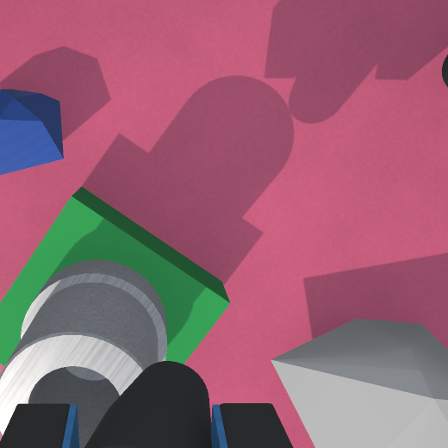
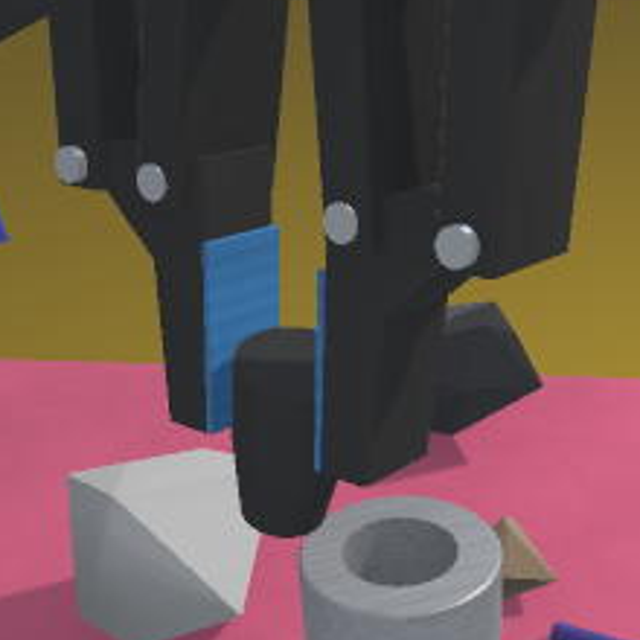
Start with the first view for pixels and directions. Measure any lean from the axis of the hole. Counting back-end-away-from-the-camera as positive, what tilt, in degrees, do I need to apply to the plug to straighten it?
-2 degrees
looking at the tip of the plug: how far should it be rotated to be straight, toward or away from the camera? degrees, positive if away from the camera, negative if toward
+2°
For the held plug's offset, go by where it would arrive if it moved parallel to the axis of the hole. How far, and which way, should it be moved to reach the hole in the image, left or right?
15 mm left
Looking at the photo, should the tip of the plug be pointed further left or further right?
It should be pointed further left.
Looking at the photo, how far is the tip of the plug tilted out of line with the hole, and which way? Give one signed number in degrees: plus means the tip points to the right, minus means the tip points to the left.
12°
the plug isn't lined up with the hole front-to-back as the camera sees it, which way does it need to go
back, away from the camera
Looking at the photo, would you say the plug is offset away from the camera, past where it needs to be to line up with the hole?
No
